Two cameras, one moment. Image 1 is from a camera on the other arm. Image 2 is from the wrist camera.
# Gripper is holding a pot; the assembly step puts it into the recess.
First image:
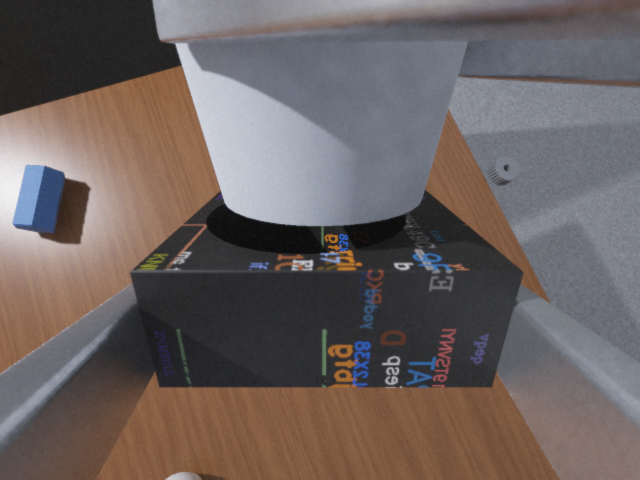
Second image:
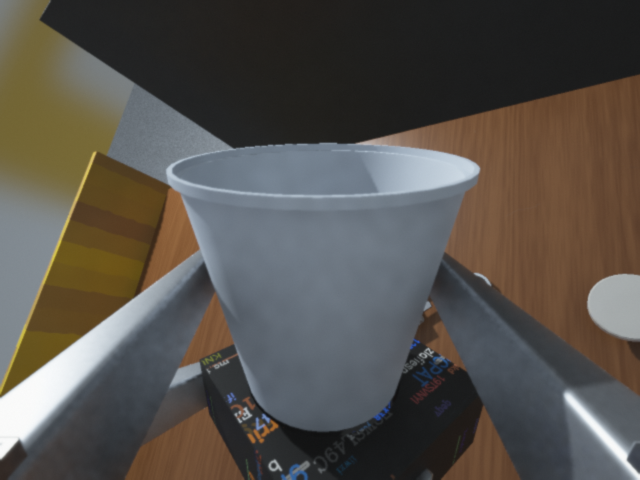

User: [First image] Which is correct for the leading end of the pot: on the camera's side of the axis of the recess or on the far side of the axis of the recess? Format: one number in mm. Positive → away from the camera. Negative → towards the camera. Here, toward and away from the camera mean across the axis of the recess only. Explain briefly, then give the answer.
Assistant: The first image: leading end at [322, 192], recess at [307, 212]
The second image: leading end at [323, 363], recess at [323, 366]
Let g be the gap along the axis, d the offset away from the first image's camera, and s the offset to the right in the first image
s ≈ 4.0 mm
In the first image it looks 4.9 mm out along the axis: 0.95 g + 0.31 d - 0.01 s = 4.9
In the second image it looks -0.2 mm across the axis (right is positive): 0.76 d + 0.65 s = -0.2
Solving: g = 6.4 mm, d = -3.7 mm
Answer: -3.7
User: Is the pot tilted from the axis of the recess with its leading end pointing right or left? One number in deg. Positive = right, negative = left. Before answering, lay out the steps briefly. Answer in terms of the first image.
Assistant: Leading end at [322, 192]
30 mm back along its center line: [321, 51]
If it were straight, that would be at [323, 51]
The difference has a component of 1.8 px left
At about 4.79 px/mm, that's 1.8 / 4.79 = 0.4 mm
Its tail end leans asin(0.4 / 30) = 1° that way, so its leading end points right
Answer: 1
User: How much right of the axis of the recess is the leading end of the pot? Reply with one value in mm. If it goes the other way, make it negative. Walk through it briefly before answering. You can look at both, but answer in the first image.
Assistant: Leading end at [322, 192], recess at [307, 212]
Gap along the axis ≈ 6.4 mm
Pushed straight in, it lands at [322, 217]
Its miss has a component of 15.4 px right
Scale that way ≈ 3.89 px/mm
Offset = 15.4 / 3.89 = 4.0 mm
Answer: 4.0
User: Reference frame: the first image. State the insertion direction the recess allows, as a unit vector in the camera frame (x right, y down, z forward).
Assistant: [0.00, 0.92, 0.39]
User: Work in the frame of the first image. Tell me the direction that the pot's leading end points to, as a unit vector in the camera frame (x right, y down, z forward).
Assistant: [0.01, 0.92, 0.39]
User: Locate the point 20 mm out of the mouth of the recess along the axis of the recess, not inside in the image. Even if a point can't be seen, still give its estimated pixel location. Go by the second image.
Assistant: [324, 317]
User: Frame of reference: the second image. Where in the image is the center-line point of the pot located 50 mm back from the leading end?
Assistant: [322, 212]
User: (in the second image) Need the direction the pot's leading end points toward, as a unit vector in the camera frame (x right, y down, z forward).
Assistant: [0.01, 0.92, 0.38]
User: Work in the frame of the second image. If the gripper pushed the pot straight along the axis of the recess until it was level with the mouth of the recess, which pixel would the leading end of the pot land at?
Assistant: [323, 378]
